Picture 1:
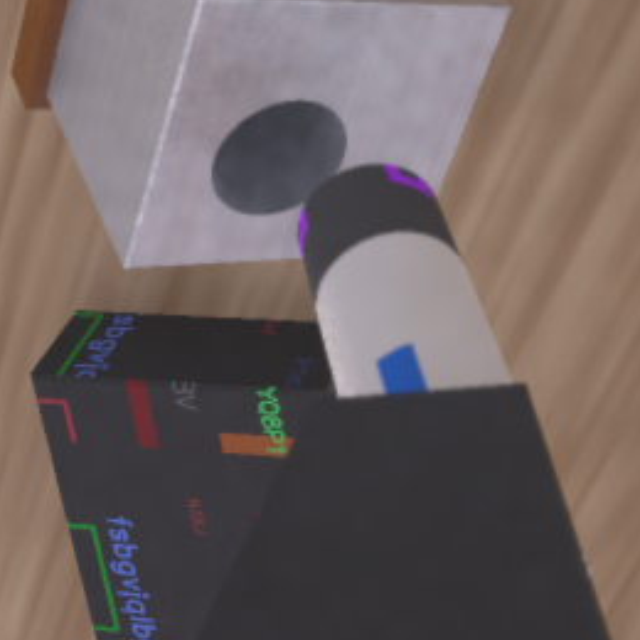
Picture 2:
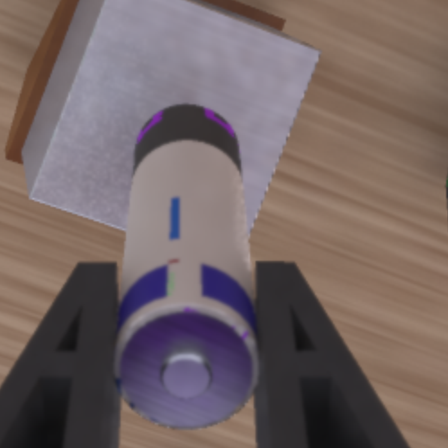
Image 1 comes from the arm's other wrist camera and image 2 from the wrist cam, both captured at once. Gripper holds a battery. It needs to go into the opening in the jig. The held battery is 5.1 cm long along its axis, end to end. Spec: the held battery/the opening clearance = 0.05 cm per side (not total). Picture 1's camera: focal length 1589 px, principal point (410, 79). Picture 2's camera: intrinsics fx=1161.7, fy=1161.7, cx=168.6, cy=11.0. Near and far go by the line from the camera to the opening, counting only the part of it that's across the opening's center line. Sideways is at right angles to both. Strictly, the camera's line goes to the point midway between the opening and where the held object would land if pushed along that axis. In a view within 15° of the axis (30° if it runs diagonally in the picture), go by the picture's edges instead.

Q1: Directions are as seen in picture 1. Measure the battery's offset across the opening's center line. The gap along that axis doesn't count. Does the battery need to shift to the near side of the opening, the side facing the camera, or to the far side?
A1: far
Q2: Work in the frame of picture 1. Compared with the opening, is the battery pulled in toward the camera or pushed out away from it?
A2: Pulled in
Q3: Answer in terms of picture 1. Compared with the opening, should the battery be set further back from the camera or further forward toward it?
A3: Further back
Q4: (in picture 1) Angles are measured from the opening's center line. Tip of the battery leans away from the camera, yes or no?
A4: Yes
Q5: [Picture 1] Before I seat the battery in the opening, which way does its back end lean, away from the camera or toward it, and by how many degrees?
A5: Toward the camera, by 14 degrees.
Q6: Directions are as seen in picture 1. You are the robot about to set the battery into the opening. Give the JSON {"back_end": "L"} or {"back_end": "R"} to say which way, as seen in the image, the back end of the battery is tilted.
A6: {"back_end": "L"}
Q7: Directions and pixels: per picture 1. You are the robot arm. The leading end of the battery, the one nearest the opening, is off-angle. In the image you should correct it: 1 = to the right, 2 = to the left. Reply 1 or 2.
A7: 2
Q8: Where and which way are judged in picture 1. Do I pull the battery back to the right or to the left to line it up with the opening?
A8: left
